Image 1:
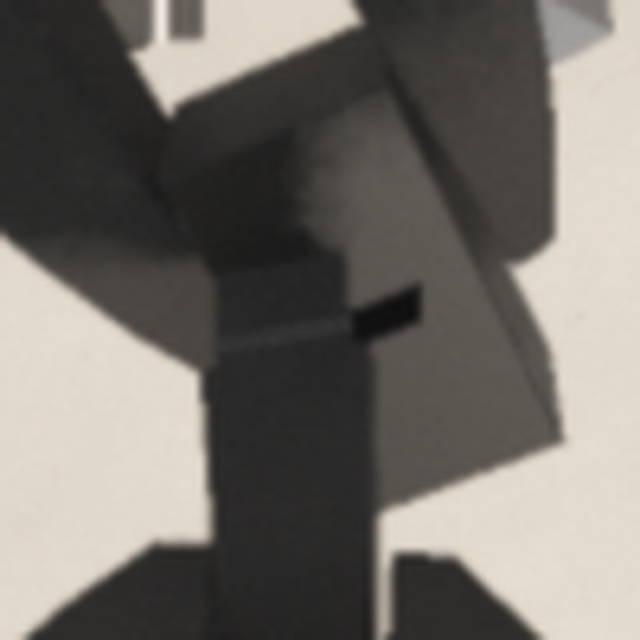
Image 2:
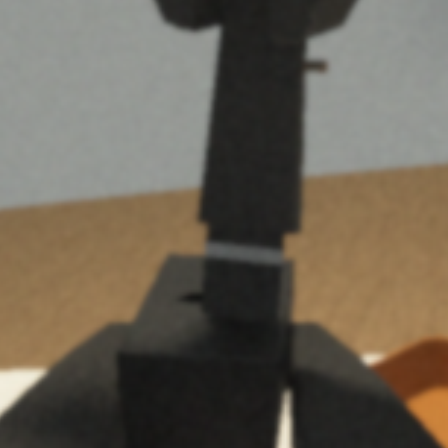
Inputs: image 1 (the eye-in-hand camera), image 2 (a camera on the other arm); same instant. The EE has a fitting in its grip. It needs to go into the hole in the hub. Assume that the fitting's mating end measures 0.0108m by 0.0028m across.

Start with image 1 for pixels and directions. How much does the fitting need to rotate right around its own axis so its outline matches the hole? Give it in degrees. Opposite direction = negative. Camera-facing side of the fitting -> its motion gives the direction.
-14.2

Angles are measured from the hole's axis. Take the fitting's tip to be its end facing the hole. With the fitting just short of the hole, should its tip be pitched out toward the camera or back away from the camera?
Back away from the camera

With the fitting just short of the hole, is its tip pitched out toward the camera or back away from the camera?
Out toward the camera

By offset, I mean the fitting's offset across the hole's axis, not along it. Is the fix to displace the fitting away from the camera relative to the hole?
Yes

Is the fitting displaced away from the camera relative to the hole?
No

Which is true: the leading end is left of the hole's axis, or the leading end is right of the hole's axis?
left

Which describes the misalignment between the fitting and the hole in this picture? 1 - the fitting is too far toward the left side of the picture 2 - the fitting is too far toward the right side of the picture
1
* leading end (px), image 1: [284, 276]
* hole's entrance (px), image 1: [366, 324]
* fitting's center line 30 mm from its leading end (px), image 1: [295, 549]
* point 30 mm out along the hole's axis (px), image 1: [367, 535]
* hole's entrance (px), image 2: [218, 298]
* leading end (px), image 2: [242, 317]
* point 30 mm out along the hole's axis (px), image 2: [220, 85]
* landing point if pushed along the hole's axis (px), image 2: [242, 320]
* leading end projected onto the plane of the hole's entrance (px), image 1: [284, 273]

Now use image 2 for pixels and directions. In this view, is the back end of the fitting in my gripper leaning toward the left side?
No
